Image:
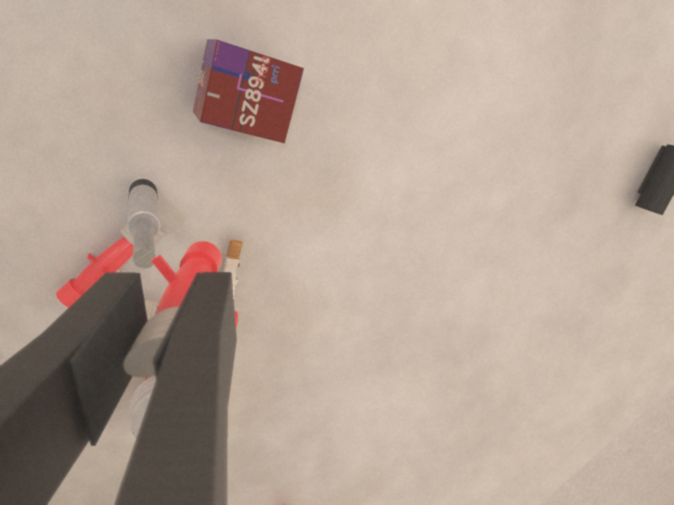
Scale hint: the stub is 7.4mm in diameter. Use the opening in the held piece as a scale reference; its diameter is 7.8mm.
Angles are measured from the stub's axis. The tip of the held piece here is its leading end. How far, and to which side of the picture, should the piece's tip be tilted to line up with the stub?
17.9° to the left
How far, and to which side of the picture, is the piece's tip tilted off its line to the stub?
17.9° to the right
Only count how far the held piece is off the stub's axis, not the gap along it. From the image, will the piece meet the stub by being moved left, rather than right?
Yes
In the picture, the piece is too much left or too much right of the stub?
Too much right
